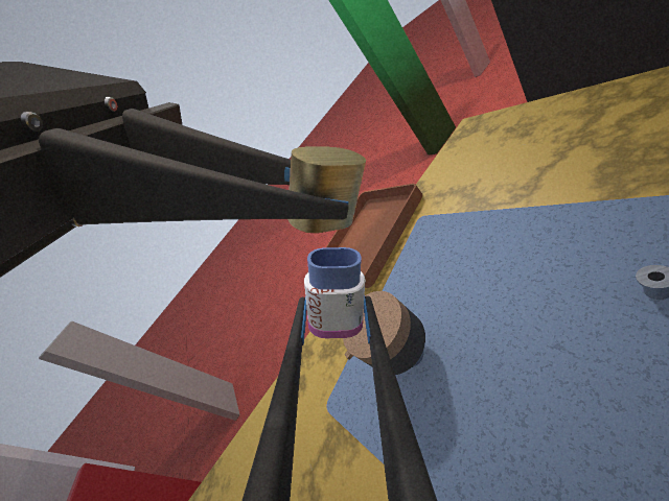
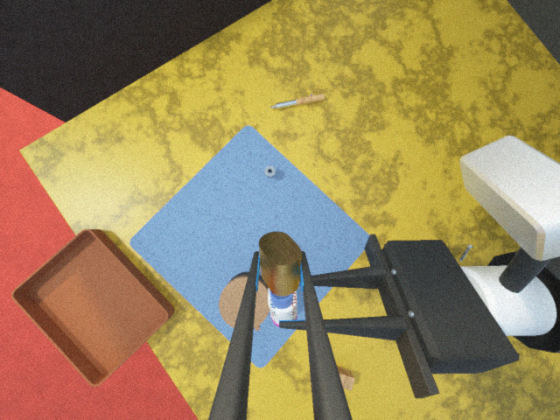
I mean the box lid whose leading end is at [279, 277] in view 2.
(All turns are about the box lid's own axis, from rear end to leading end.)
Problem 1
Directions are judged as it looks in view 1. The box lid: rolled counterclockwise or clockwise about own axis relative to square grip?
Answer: Counterclockwise

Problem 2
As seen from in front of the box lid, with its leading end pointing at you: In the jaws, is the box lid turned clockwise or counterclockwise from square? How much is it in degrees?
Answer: Clockwise, 30 deg
